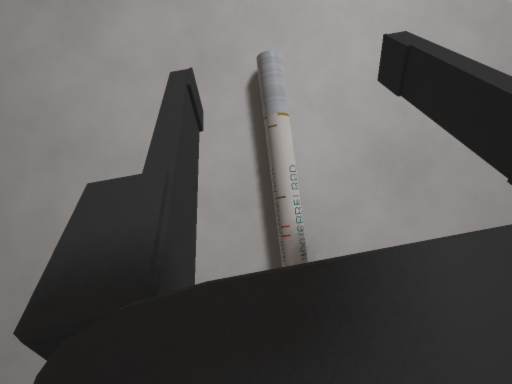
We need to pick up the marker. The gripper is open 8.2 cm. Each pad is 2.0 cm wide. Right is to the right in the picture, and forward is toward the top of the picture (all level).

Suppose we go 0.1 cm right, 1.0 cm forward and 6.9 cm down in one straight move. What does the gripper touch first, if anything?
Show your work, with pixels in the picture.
Path of the gripper's tip: (289, 74) to (278, 109)
Height above the table: 6.6 cm to -0.4 cm
After 6.0 cm, a finger hits the table at (343, 108).
Answer: The table
